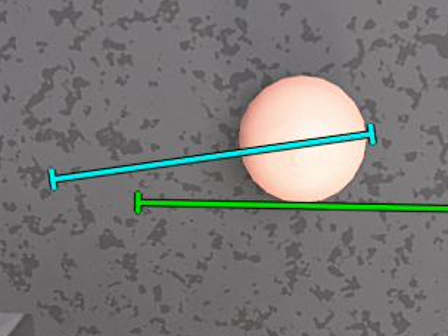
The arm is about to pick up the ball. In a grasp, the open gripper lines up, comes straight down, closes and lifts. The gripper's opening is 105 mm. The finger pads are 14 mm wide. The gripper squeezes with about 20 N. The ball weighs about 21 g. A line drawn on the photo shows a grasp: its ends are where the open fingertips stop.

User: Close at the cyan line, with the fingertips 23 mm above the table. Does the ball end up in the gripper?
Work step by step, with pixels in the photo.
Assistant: Open fingertips: (52, 179) and (371, 134)
Way in: clear.
The fingers overlap it by 18 mm from their tips.
Width at the pads: 39 mm
Once gripped, the pads press on it about 10° from head-on.
Weight: about 21 g
Center of mass: (302, 139), 1 mm horizontally from the middle of where it's gripped
The pads can hold that.
Answer: Yes
